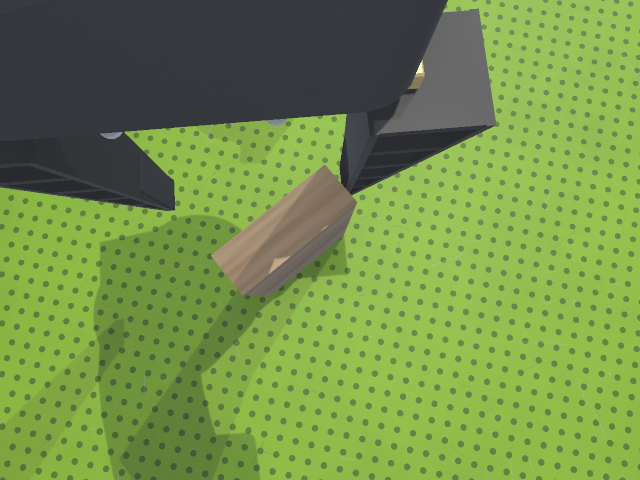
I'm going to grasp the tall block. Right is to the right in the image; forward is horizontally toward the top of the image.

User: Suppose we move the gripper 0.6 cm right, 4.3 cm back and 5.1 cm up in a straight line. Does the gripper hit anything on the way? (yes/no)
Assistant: yes
